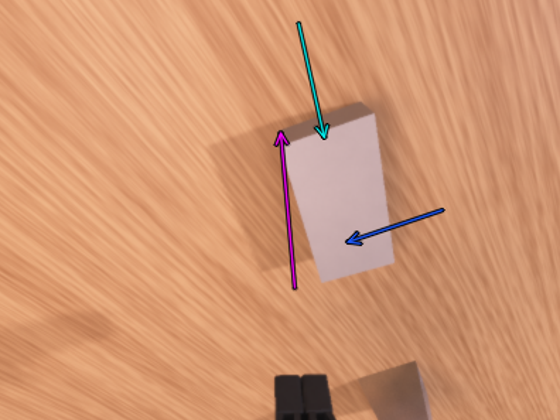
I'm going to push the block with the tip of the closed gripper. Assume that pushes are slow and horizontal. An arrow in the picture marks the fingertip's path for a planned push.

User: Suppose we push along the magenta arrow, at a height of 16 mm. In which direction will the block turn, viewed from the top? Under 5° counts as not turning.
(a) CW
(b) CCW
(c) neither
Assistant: a

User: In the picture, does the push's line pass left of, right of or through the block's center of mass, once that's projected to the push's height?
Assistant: Left of it

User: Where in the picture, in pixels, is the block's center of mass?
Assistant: (339, 200)

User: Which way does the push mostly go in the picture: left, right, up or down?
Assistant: up

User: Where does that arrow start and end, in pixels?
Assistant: From (294, 288) to (280, 133)
